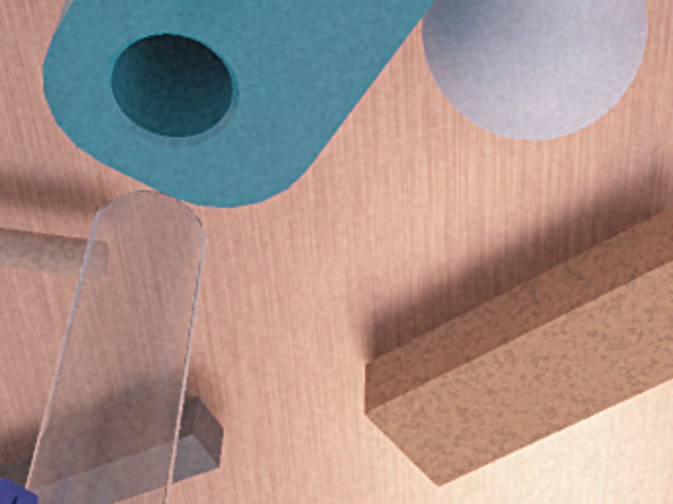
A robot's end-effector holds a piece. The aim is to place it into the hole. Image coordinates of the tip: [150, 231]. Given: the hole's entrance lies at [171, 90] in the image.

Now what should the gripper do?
It's lined up and straight, so push it straight in.
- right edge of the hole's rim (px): [231, 103]
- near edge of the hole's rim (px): [181, 38]
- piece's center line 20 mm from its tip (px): [122, 368]
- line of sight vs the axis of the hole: 33 degrees
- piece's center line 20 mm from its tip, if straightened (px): [122, 368]
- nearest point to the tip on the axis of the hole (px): [143, 223]
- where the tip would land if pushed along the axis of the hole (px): [176, 97]
